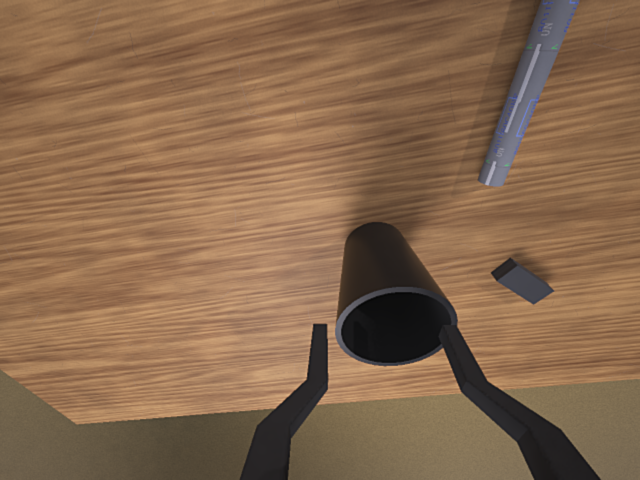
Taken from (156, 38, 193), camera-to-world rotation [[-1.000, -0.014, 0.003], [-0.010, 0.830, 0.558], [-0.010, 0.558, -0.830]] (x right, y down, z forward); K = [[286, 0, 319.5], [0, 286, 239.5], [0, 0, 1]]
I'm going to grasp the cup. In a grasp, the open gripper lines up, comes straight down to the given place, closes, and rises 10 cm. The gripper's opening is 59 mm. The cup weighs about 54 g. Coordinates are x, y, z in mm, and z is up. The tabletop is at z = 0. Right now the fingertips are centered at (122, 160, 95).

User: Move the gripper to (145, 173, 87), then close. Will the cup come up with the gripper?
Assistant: No.

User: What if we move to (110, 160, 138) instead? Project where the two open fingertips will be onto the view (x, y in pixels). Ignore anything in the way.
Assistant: (360, 418) and (509, 420)
